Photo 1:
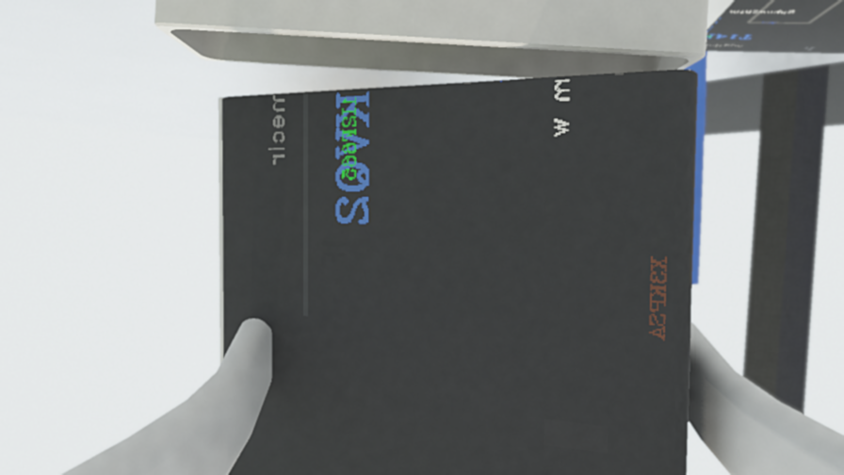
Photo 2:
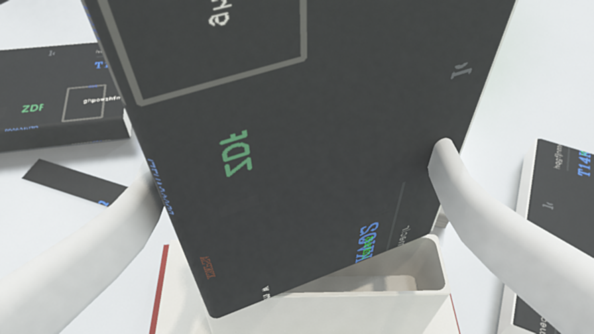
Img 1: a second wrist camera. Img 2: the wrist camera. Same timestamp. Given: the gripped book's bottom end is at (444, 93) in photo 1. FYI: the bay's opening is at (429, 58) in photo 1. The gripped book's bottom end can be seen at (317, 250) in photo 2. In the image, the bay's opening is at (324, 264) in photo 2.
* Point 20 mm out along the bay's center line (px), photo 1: (422, 178)
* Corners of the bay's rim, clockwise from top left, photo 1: (163, 27), (695, 58), (650, 84), (206, 59)
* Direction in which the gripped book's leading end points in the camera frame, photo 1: [0.01, -1.00, -0.05]
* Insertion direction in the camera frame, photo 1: [0.06, -1.00, -0.03]
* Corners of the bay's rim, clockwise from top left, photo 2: (209, 240), (434, 237), (447, 290), (203, 294)
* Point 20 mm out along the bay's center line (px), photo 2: (329, 234)
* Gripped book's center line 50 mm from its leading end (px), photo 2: (319, 153)
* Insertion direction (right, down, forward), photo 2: [-0.03, 0.62, 0.78]
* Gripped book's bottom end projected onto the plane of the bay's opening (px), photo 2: (316, 257)
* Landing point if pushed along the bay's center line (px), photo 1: (445, 63)
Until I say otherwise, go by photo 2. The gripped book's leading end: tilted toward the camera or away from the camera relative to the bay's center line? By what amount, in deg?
Toward, 0.7°
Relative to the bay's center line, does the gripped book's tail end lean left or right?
Left
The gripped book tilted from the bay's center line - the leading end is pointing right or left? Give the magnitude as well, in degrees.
Right, 2.9°
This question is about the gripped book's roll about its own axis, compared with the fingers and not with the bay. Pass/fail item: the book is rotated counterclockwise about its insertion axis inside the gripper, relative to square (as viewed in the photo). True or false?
True
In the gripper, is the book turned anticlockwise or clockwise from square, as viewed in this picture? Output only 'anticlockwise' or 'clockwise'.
anticlockwise
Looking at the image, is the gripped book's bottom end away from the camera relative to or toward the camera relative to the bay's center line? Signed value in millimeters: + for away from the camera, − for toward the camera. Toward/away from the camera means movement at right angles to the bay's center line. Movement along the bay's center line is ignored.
+2.1
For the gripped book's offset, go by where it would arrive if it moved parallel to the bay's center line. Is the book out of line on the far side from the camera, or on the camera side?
On the far side from the camera, 2.1 mm.
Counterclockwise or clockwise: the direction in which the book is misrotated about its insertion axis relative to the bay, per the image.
counterclockwise
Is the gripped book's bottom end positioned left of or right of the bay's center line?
Left
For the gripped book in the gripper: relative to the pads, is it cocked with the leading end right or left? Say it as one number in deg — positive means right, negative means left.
0.0
